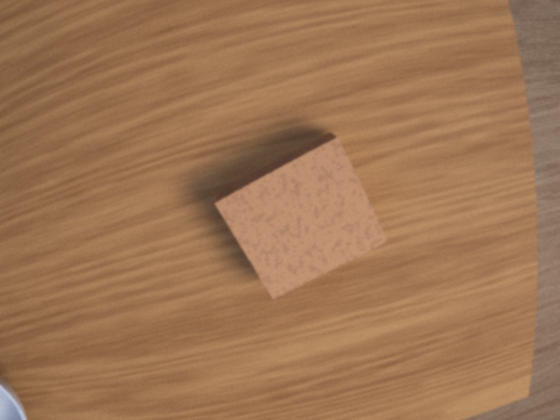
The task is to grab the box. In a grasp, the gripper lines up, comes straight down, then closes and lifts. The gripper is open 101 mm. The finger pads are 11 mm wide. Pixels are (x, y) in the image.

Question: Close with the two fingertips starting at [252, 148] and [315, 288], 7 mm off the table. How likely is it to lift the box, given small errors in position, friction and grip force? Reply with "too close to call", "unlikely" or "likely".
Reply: likely
